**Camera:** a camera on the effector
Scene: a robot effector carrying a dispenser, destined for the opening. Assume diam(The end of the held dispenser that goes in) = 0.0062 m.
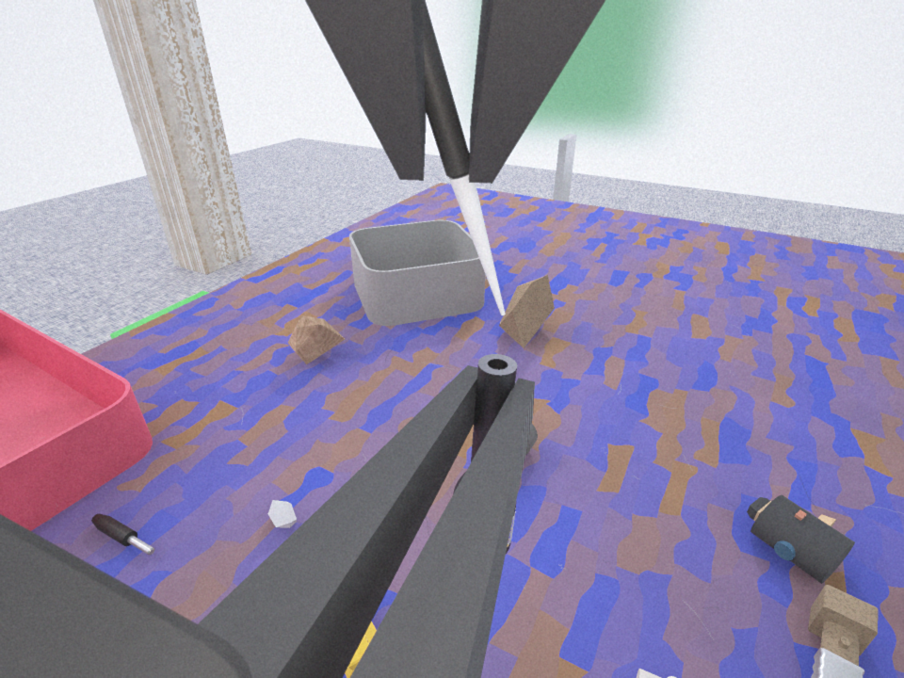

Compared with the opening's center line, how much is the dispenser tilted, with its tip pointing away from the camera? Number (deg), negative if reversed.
7
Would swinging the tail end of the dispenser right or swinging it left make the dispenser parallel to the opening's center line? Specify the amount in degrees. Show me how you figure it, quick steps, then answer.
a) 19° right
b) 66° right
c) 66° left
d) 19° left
Tip at (503, 314)
50 mm back along its center line: (452, 145)
If it were straight, that would be at (521, 133)
The difference has a component of 66.6 px left
At about 4.09 px/mm, that's 66.6 / 4.09 = 16.3 mm
Its tail end leans asin(16.3 / 50) = 19° that way, so its tip points right
Final answer: a
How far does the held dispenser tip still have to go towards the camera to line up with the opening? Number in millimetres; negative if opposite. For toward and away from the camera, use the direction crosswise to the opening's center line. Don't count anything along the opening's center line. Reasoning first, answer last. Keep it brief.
Tip at (503, 314), opening at (497, 364)
Gap along the axis ≈ 20.0 mm
Pushed straight in, it lands at (497, 371)
Its miss has a component of 7.0 px towards the camera
Scale that way ≈ 1.69 px/mm
Offset = 7.0 / 1.69 = 4.1 mm
Final answer: -4.1
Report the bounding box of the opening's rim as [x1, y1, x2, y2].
[487, 358, 507, 369]
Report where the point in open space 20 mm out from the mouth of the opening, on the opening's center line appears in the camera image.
(503, 308)
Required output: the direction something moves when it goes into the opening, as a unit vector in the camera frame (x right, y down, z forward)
[-0.04, 0.87, 0.49]
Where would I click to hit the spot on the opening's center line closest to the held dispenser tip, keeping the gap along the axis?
(503, 308)
